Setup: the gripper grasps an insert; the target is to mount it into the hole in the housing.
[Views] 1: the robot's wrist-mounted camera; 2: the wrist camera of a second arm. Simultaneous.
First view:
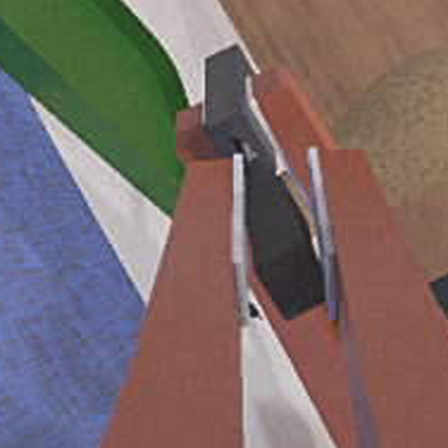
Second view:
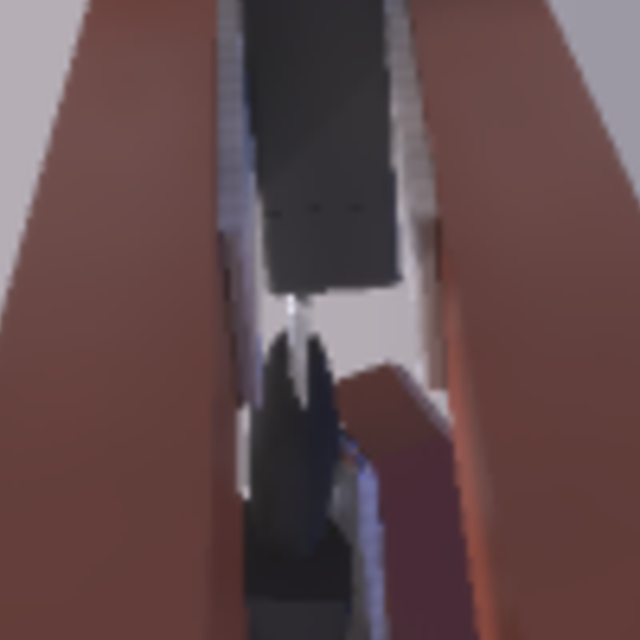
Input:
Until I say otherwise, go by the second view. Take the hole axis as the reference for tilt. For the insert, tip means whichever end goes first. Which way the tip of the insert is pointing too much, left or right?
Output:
It points too much to the right.

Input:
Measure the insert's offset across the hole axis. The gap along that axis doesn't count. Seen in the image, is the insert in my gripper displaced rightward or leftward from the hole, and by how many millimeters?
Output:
Leftward, 2 mm

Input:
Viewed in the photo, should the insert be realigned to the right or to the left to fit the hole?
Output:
Right

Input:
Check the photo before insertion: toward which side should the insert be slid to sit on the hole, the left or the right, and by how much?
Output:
The right, 2 mm
